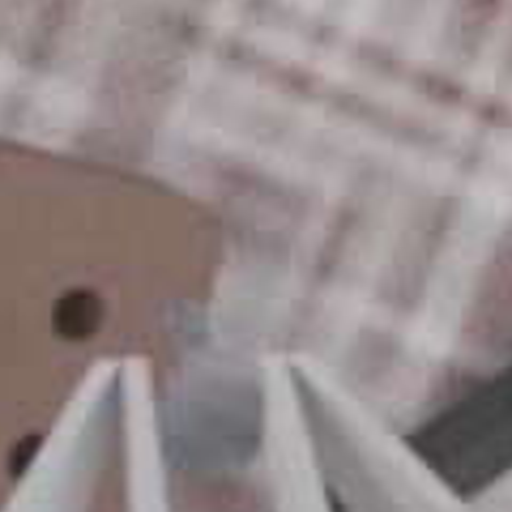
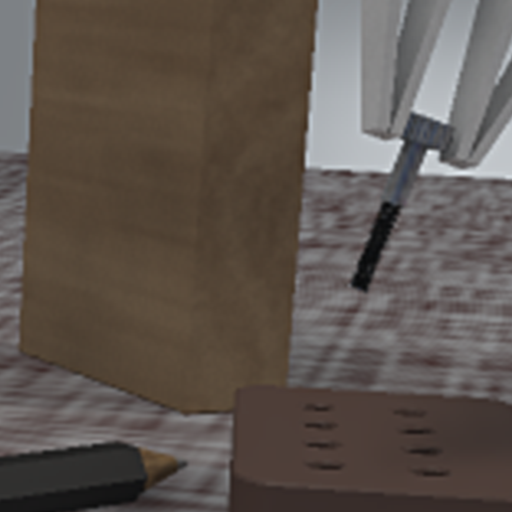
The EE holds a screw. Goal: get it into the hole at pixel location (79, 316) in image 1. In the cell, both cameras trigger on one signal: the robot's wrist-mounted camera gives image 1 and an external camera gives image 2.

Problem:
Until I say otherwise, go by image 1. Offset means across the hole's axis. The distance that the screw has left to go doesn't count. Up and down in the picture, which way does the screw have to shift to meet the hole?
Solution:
Down
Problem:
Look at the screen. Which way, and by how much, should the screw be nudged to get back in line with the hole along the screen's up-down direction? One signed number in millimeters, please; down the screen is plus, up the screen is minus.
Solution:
+6 mm
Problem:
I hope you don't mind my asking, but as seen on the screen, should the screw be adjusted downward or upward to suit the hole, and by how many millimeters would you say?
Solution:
Downward, 6 mm
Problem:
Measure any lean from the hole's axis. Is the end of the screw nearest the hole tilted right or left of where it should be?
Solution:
right
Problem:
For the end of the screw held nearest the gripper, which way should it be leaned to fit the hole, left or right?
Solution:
right
